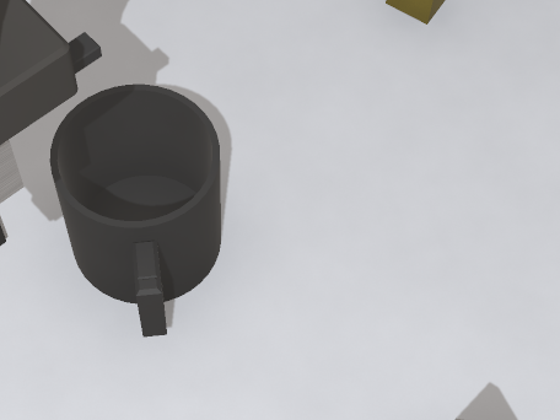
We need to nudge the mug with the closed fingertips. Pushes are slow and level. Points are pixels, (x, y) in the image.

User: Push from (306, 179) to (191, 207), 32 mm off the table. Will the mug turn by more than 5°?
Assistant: No.
